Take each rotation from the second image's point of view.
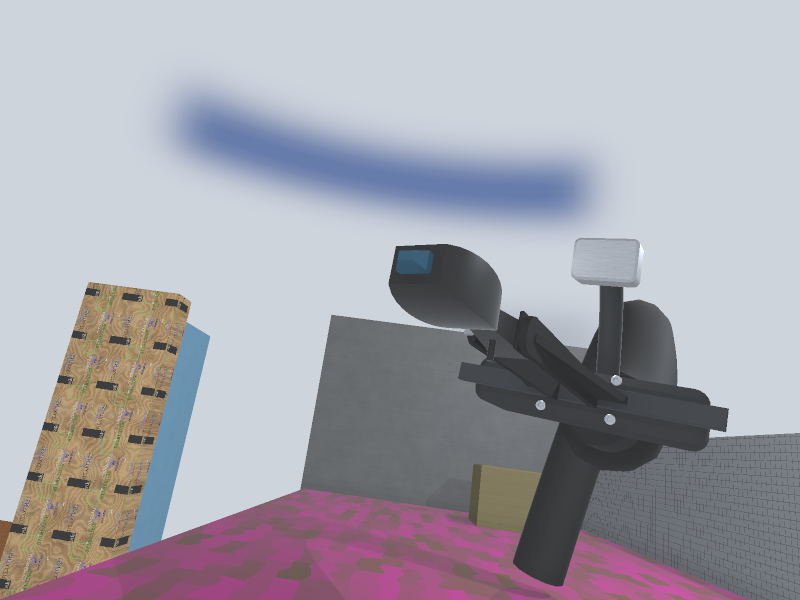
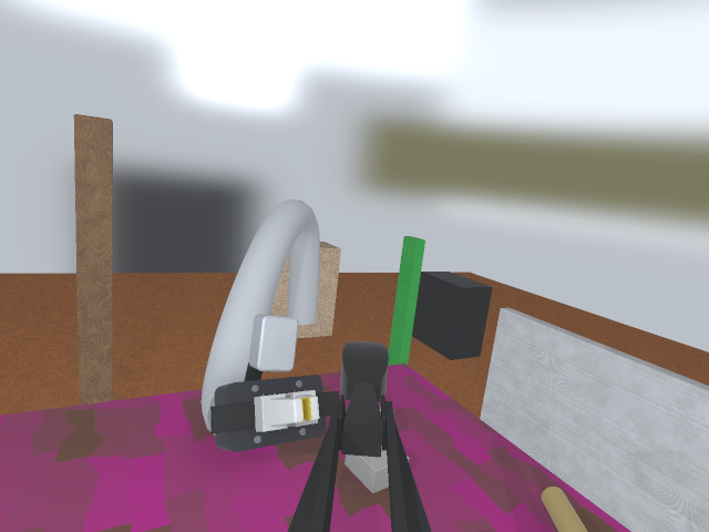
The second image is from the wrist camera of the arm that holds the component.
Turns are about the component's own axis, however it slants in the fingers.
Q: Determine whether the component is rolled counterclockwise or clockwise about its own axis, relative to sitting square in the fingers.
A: clockwise
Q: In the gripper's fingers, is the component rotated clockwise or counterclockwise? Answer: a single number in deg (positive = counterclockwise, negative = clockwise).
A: -5
